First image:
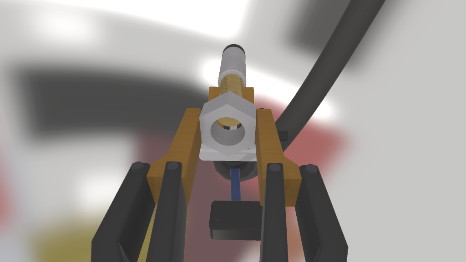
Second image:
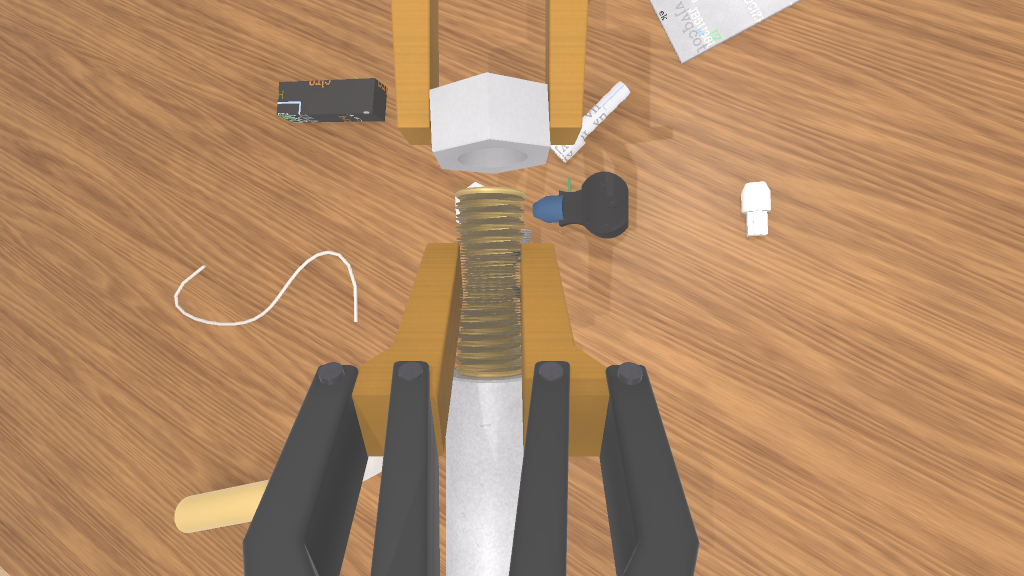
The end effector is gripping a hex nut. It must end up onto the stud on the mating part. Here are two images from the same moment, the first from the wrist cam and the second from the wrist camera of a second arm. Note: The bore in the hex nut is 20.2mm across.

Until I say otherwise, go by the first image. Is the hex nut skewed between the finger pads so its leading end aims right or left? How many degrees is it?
right, 3°

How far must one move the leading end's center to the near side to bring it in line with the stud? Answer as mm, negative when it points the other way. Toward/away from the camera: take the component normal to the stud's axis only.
-6

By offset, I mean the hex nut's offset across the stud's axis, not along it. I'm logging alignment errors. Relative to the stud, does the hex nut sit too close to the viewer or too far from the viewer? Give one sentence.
It sits too close to the viewer.

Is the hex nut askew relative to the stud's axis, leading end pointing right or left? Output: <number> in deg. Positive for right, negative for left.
3

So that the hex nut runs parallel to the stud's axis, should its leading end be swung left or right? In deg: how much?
left, 3°

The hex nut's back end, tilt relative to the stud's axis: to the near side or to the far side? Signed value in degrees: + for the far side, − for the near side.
-2

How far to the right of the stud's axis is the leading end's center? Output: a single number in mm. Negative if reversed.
0

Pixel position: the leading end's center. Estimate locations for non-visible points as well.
[230, 116]

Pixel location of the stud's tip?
[230, 115]

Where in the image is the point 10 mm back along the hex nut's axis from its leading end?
[228, 125]

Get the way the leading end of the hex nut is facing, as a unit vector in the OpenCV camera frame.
[0.07, -0.57, 0.82]

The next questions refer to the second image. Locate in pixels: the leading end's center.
[492, 158]

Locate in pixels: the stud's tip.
[490, 192]

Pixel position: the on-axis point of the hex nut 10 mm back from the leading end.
[490, 124]

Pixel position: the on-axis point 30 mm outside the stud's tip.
[490, 83]

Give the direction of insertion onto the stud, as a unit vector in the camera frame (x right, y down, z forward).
[0.00, 1.00, 0.01]

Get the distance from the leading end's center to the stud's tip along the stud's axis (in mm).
11 mm

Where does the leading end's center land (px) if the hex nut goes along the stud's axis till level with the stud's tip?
[492, 196]

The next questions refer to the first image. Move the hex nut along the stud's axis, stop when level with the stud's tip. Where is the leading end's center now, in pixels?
[230, 108]
